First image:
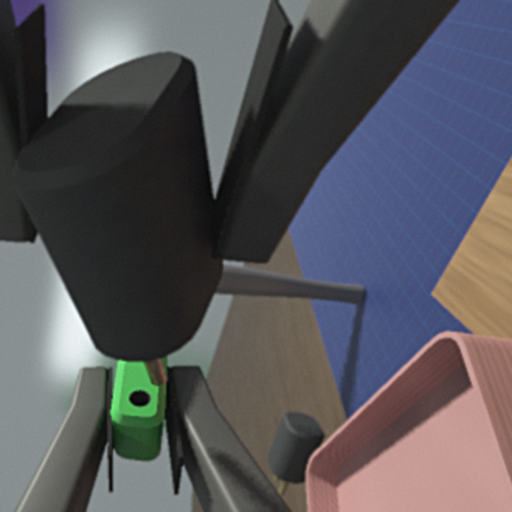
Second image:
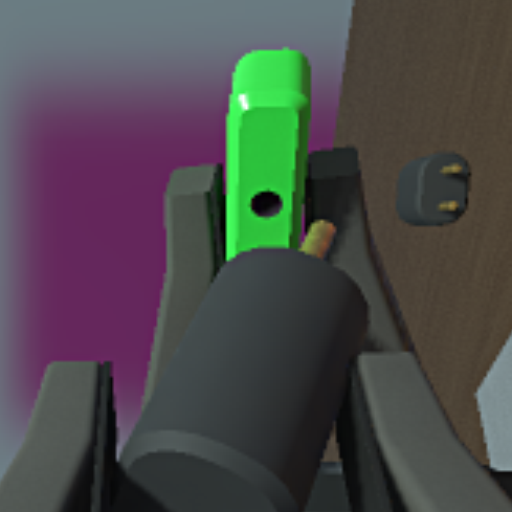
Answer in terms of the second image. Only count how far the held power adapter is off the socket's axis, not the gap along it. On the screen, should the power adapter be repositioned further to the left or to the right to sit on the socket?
It should be repositioned further to the left.

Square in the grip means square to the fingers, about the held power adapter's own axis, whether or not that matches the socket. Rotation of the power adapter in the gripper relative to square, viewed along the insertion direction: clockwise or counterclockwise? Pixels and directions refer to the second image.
Clockwise

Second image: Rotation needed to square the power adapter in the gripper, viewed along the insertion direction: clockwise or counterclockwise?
Counterclockwise

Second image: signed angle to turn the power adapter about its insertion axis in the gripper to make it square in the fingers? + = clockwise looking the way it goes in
-17°

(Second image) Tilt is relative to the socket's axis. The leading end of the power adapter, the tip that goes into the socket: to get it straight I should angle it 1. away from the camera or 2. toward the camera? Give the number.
1

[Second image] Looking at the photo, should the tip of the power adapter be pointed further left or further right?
It should be pointed further left.

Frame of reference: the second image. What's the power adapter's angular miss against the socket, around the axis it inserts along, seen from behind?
18 degrees clockwise

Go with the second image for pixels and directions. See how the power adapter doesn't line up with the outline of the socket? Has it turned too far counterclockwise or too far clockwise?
clockwise

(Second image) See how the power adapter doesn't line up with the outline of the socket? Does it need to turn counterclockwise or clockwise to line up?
counterclockwise
